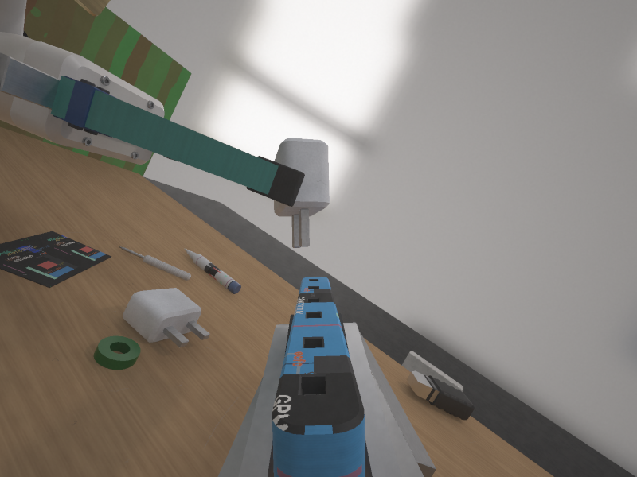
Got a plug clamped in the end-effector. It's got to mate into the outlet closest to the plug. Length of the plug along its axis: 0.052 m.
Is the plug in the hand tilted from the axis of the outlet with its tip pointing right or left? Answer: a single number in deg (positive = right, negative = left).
0
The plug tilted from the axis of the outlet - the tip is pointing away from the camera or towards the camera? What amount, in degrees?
5° towards
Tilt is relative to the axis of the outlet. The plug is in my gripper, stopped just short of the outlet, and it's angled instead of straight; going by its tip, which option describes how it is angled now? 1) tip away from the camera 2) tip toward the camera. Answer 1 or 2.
2
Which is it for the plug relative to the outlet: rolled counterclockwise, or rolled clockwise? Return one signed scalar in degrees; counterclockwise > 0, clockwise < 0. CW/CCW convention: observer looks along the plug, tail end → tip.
13
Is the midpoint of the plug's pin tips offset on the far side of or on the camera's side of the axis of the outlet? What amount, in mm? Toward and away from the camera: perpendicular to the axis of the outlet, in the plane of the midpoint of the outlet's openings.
Can't tell exactly from this view: somewhere between 10.0 mm to the camera's side and 3.0 mm to the far side. I'd look again from closer, or from another side.
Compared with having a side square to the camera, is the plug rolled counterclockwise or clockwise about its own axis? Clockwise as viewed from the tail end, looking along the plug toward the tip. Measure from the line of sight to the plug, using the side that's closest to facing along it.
Counterclockwise
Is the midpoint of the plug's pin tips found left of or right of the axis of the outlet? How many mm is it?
6.8 mm left
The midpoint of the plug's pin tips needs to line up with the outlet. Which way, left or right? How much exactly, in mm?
6.8 mm right
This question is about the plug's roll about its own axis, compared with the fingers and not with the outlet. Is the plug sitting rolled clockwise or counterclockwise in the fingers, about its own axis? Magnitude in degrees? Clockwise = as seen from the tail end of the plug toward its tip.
25° counterclockwise
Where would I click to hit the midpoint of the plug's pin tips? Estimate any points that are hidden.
(300, 247)
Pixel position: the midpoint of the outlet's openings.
(313, 283)
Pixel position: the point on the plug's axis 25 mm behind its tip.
(299, 201)
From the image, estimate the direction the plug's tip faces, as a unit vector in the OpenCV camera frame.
[0.02, 1.00, -0.05]
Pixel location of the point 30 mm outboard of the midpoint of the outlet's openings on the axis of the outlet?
(312, 229)
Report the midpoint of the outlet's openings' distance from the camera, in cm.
17.0 cm
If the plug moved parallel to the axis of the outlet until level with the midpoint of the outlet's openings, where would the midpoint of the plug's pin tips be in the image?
(301, 285)
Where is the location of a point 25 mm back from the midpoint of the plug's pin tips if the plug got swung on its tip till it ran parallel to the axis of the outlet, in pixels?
(299, 200)
